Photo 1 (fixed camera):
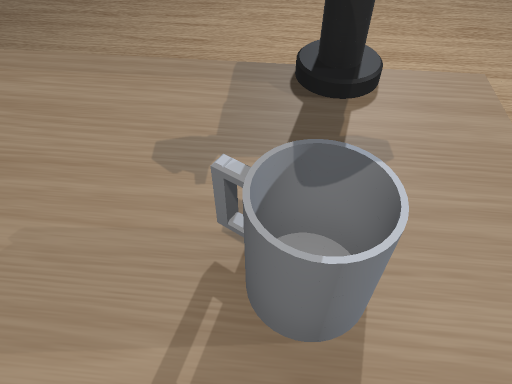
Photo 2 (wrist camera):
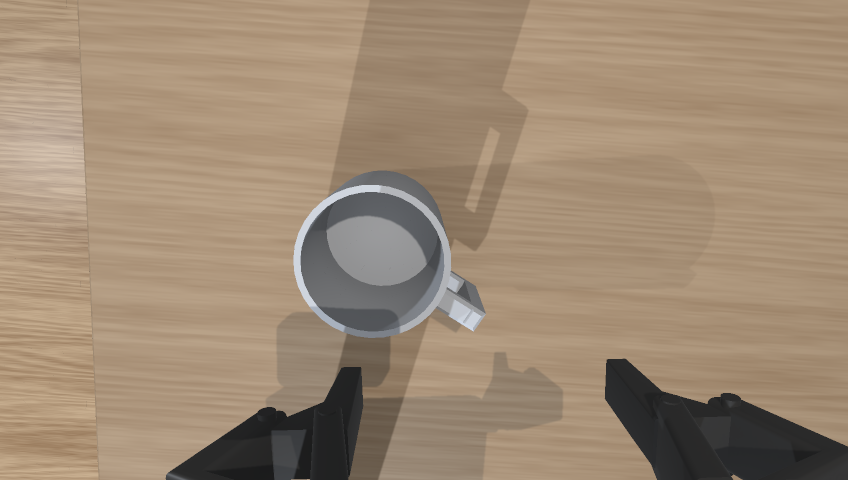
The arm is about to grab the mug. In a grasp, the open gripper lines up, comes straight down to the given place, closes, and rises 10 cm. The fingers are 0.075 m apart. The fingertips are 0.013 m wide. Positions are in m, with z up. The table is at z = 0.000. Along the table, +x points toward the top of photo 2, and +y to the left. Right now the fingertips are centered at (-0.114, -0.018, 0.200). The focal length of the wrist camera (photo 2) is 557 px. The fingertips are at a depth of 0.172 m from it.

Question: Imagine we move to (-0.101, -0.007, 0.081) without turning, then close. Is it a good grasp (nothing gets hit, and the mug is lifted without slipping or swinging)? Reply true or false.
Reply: true

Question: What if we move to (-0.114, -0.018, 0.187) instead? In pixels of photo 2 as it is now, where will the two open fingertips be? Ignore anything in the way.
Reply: (367, 369) and (594, 362)

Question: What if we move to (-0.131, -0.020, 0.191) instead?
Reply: (371, 424) and (598, 417)

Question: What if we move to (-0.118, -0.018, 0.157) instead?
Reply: (373, 345) and (567, 340)

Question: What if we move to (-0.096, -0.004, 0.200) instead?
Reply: (315, 332) and (564, 325)

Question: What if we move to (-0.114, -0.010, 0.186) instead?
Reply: (343, 367) and (568, 360)

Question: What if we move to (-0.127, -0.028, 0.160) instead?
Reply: (398, 372) and (594, 366)

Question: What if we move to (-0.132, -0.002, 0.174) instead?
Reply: (324, 403) and (533, 396)

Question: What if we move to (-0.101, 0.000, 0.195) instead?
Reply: (305, 341) and (546, 334)
